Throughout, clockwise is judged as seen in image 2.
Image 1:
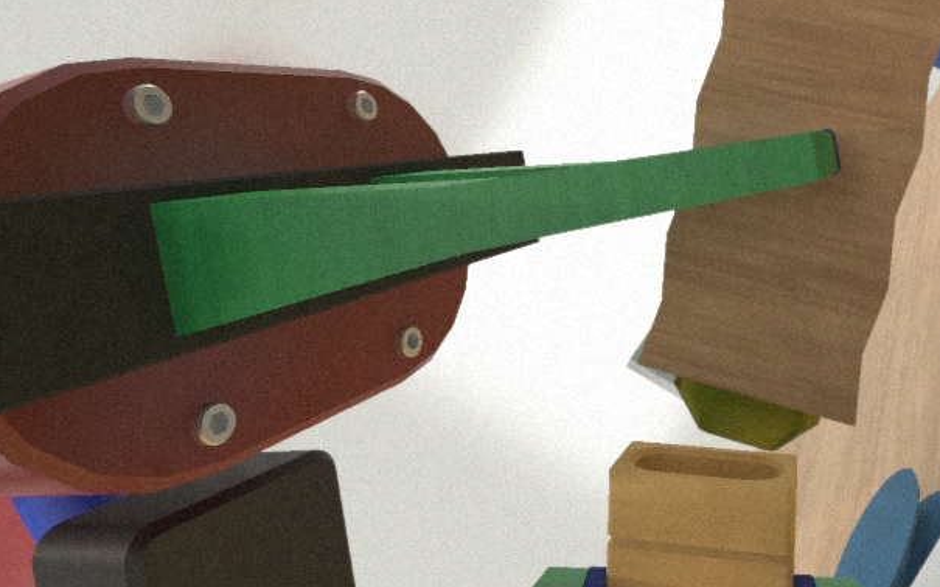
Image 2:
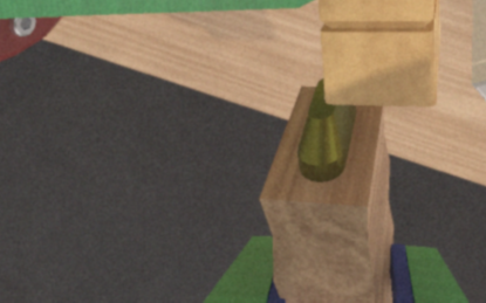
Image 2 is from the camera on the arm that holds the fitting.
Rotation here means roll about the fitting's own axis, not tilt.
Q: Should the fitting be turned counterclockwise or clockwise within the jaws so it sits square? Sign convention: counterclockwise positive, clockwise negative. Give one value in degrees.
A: 6.6
